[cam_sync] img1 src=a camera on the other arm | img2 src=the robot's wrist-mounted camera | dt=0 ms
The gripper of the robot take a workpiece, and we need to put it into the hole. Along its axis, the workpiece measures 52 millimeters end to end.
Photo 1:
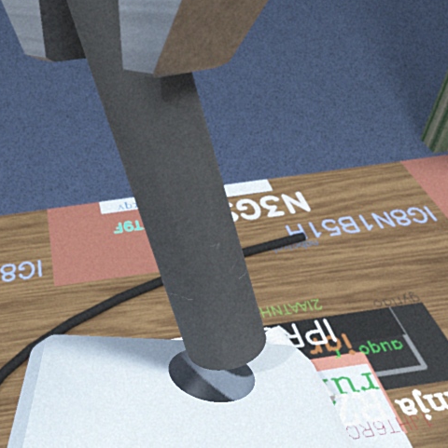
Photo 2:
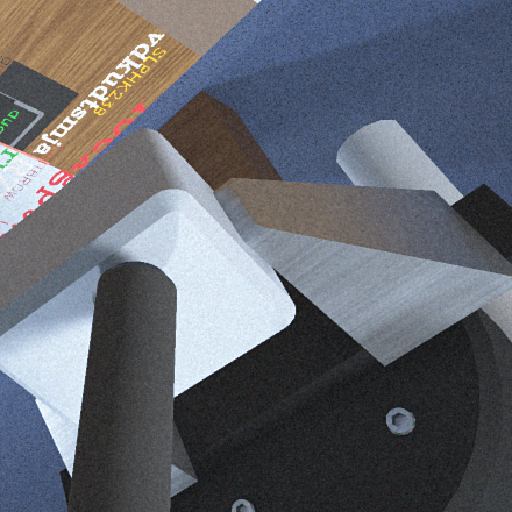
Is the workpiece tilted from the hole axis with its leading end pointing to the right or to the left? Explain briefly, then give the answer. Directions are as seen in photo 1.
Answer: Leading end at [225, 341]
30 mm back along its center line: [164, 145]
If it were straight, that would be at [247, 130]
The difference has a component of 79.7 px to the left
At about 8.39 px/mm, that's 79.7 / 8.39 = 9.5 mm
Its rear end leans asin(9.5 / 30) = 18° that way, so its leading end points to the right
So: Right

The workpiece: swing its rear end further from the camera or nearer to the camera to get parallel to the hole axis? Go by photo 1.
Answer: Further

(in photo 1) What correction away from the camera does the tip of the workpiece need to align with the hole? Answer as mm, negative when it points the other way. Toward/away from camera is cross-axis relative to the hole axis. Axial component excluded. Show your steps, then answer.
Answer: Photo 1: leading end at [225, 341], hole at [211, 373]
Photo 2: leading end at [136, 290], hole at [131, 293]
Let g be the gap along the axis, d the offset away from photo 1's camera, and s the offset to the right in photo 1
s ≈ 1.5 mm
In photo 1 it looks 4.4 mm out along the axis: 0.8 g + 0.59 d - 0.01 s = 4.4
In photo 2 it looks -0.2 mm out along the axis: 0.63 g - 0.75 d - 0.18 s = -0.2
Solving: g = 3.5 mm, d = 2.8 mm
So: -2.8

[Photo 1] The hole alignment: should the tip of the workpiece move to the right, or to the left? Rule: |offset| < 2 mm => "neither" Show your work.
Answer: Leading end at [225, 341], hole at [211, 373]
Gap along the axis ≈ 3.4 mm
Pushed straight in, it lands at [223, 362]
Its miss has a component of 11.1 px to the right
Scale that way ≈ 7.51 px/mm
Offset = 11.1 / 7.51 = 1.5 mm
So: neither

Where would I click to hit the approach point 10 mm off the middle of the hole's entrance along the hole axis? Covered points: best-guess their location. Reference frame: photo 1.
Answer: [217, 308]

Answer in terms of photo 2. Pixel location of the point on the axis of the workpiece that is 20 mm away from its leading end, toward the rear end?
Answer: [125, 421]

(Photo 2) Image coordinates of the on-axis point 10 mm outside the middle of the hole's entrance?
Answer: [144, 339]

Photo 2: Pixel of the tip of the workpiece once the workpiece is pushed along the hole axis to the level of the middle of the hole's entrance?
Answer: [132, 276]
